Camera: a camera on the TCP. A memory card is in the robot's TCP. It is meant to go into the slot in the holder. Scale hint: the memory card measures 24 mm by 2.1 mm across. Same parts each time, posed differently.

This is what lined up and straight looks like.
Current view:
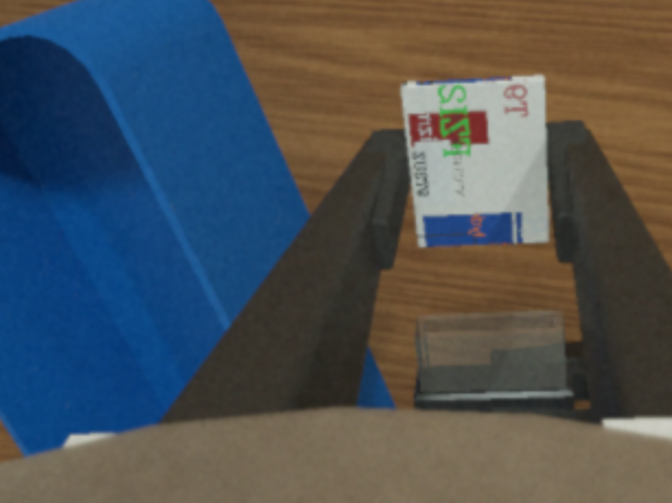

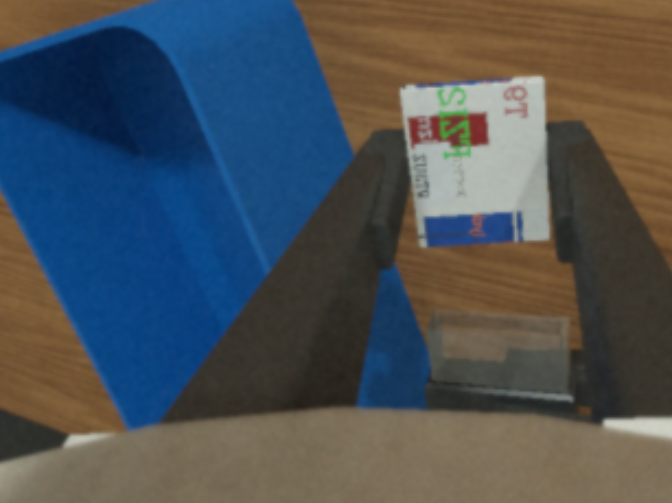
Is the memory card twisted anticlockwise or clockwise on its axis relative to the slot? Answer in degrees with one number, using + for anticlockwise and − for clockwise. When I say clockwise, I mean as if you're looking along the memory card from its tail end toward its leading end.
11

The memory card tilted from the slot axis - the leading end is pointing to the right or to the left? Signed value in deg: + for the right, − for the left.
1

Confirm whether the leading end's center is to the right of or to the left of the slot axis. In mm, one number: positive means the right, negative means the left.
-1.5
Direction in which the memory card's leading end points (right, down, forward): [0.07, 0.88, 0.47]
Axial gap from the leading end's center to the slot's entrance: 24.2 mm

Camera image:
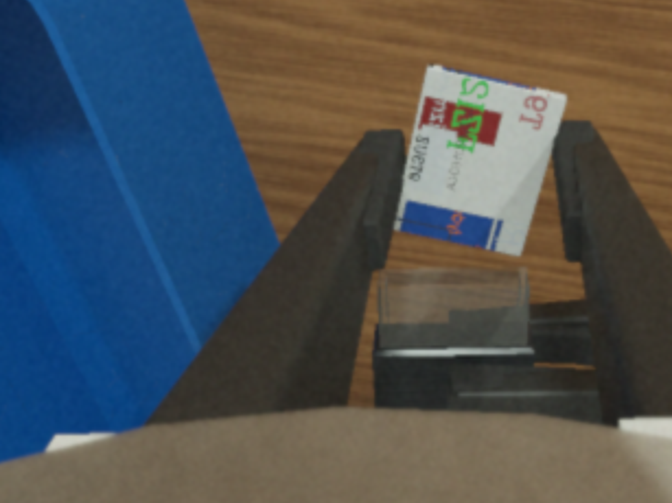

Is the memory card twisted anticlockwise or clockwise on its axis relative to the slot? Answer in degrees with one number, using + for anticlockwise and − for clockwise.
-4

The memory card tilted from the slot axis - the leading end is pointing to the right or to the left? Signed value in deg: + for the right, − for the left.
-12

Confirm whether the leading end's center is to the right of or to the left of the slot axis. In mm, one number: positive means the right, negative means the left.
0.6
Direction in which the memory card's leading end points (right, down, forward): [-0.22, 0.89, 0.40]
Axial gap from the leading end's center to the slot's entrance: 10.2 mm

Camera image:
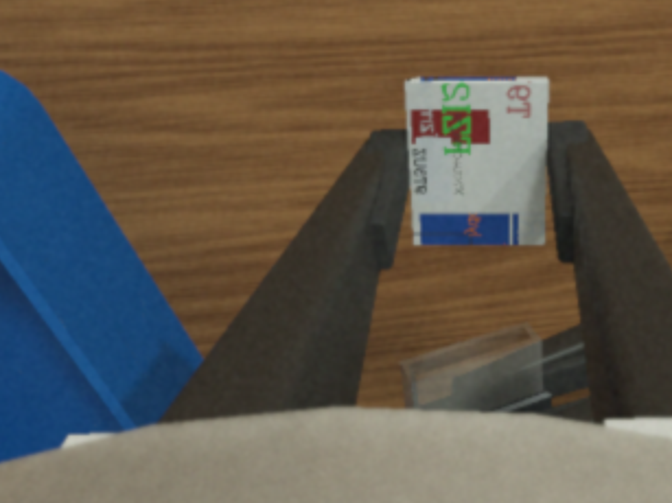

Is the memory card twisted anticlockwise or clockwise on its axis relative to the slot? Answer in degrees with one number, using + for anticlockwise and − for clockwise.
-25

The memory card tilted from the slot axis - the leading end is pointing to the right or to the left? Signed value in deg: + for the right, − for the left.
-2

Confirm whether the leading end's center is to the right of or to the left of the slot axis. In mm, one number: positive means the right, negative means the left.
2.7
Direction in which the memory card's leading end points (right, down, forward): [0.02, 0.91, 0.42]
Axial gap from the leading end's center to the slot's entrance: 29.0 mm

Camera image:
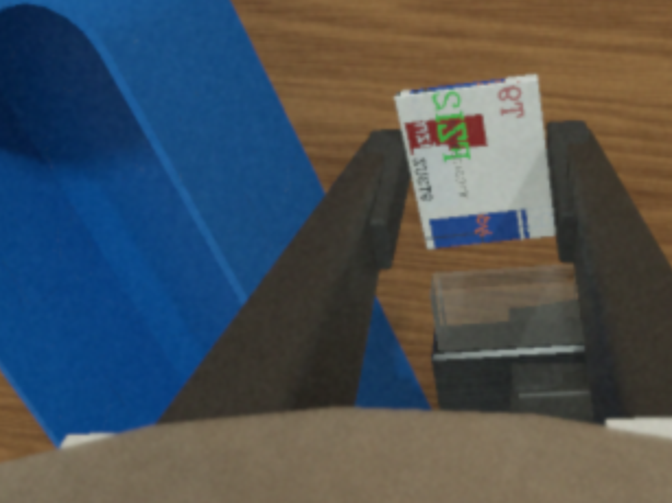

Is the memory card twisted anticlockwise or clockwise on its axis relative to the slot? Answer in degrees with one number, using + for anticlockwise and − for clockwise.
0

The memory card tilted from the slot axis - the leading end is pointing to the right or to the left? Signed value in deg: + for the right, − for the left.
3

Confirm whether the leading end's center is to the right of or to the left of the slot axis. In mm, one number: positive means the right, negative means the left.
-2.0
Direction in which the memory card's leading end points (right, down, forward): [0.14, 0.86, 0.49]
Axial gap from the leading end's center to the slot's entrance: 8.9 mm

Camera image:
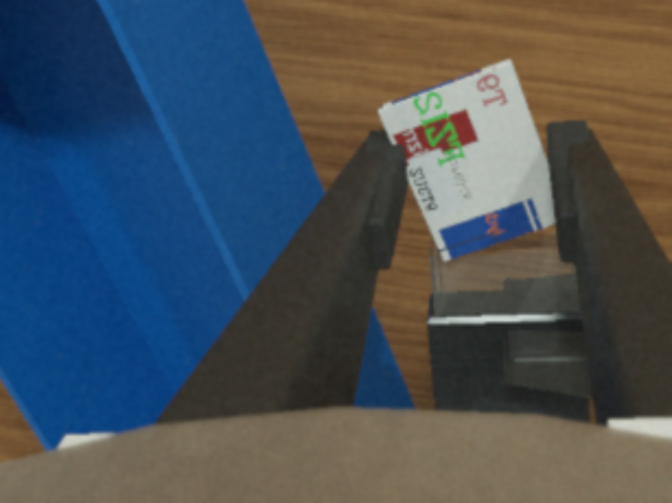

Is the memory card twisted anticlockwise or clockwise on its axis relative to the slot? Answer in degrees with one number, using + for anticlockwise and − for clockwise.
4

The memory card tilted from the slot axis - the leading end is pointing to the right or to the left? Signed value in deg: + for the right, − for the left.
17
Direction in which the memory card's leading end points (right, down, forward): [0.34, 0.86, 0.39]
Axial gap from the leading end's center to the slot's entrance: 4.0 mm

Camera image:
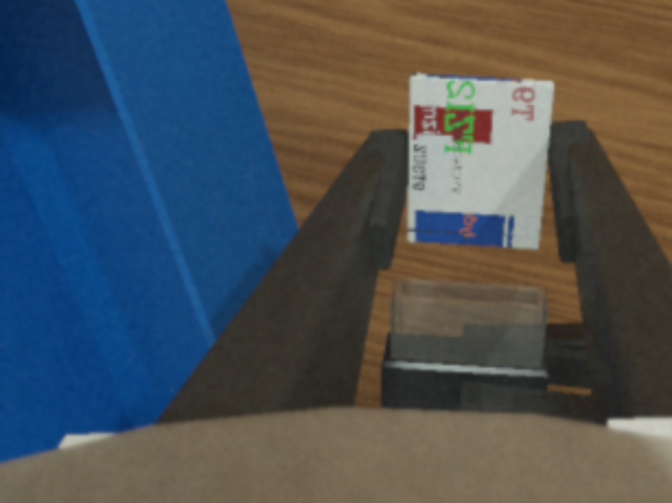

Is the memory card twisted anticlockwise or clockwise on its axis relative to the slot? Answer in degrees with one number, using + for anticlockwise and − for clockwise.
0

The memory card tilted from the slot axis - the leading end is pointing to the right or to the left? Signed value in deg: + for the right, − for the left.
0
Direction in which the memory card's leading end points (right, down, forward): [-0.05, 0.91, 0.41]
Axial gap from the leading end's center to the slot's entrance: 9.9 mm

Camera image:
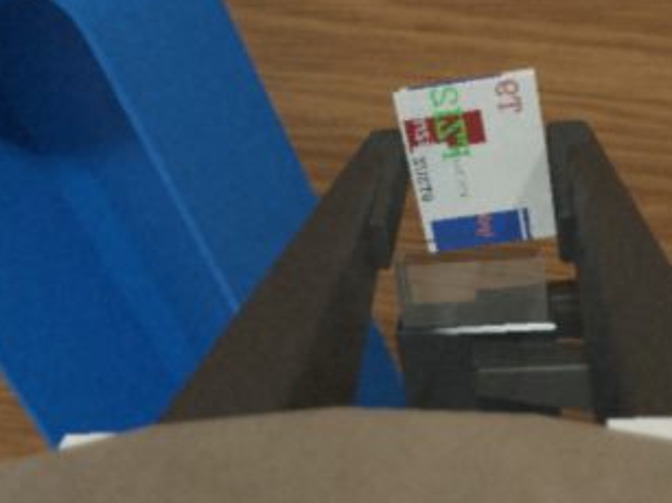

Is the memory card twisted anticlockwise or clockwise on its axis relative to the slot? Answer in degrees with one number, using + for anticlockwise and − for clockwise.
1

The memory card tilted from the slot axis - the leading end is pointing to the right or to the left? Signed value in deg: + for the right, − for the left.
4

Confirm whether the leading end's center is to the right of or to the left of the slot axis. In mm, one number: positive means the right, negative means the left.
5.0
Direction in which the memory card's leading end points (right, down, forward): [0.17, 0.89, 0.42]
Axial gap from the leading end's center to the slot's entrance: 6.1 mm
